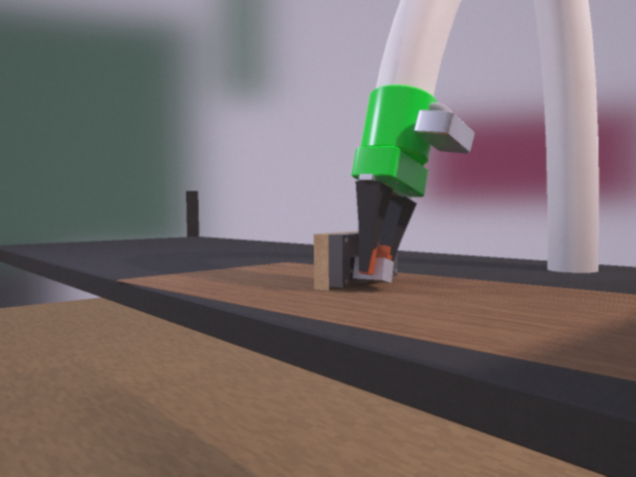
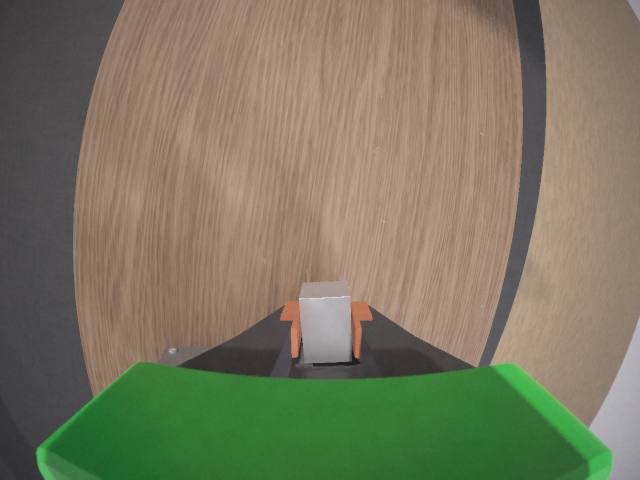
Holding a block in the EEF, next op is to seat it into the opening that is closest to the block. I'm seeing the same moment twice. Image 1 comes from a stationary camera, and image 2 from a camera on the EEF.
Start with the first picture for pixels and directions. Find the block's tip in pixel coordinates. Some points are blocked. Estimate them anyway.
[358, 269]
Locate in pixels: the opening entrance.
[356, 267]
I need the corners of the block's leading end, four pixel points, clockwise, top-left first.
[355, 256], [365, 260], [362, 281], [352, 278]
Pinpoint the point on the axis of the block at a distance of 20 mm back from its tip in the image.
[375, 270]
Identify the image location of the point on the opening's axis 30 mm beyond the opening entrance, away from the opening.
[380, 269]
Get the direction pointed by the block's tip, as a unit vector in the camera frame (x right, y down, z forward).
[-0.84, -0.01, 0.55]
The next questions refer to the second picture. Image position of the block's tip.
[328, 350]
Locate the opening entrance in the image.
[332, 355]
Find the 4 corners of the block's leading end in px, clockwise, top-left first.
[307, 340], [348, 339], [351, 361], [304, 363]
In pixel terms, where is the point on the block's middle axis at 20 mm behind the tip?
[326, 316]
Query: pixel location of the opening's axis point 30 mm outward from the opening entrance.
[333, 301]
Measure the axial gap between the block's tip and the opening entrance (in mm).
2.2
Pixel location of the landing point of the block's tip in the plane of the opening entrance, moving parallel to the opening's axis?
[328, 354]
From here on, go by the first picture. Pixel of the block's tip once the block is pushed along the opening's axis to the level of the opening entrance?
[357, 269]
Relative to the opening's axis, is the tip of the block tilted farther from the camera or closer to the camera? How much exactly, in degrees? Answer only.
4° closer
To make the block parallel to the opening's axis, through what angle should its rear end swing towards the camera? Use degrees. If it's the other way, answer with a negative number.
4
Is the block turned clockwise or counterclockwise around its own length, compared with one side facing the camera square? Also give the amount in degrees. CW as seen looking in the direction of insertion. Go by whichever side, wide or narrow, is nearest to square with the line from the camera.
8° clockwise
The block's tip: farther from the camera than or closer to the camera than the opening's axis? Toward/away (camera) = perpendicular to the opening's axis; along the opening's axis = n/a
Farther
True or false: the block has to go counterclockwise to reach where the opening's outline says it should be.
True.
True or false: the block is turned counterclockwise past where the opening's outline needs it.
False
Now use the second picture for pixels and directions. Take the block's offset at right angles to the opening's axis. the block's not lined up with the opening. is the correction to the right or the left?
to the right
